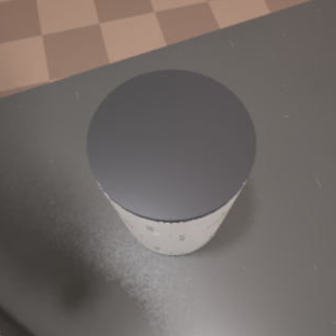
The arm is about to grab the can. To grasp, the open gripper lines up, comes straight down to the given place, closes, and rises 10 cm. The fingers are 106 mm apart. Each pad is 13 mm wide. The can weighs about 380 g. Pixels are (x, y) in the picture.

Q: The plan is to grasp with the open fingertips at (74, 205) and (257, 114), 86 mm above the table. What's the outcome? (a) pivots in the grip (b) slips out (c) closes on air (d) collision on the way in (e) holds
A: e
